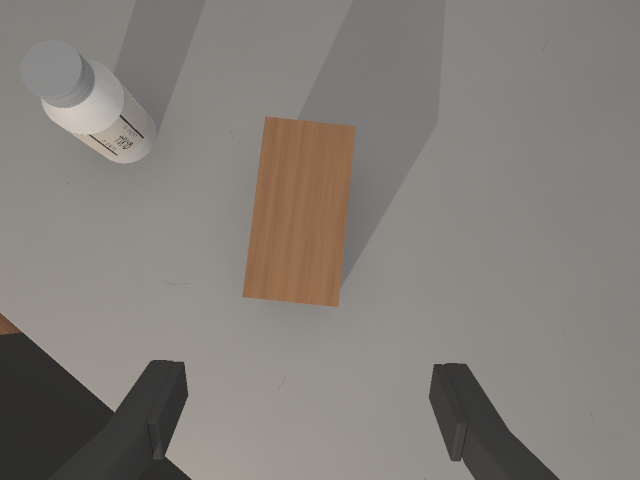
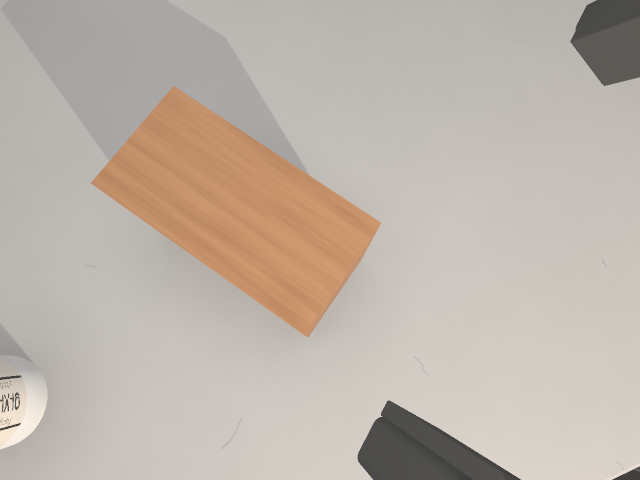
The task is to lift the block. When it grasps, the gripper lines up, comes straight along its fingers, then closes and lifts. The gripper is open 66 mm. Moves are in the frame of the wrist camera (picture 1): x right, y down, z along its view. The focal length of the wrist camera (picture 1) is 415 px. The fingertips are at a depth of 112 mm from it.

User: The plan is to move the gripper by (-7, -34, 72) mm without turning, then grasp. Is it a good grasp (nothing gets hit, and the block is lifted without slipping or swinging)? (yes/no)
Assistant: no

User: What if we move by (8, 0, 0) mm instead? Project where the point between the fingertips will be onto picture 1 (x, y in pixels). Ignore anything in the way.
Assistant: (337, 379)

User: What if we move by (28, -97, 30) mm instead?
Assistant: (394, 66)
